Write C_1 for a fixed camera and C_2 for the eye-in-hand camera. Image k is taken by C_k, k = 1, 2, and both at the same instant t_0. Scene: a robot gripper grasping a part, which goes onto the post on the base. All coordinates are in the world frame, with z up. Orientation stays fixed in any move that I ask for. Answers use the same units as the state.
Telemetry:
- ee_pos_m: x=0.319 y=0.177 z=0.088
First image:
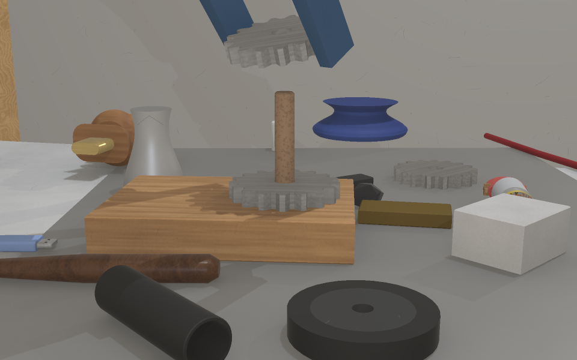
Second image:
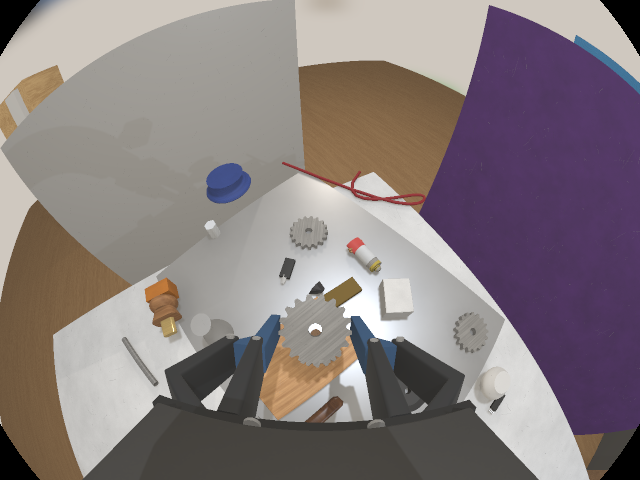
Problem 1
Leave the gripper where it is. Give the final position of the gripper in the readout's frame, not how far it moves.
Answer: x=0.319 y=0.177 z=0.088
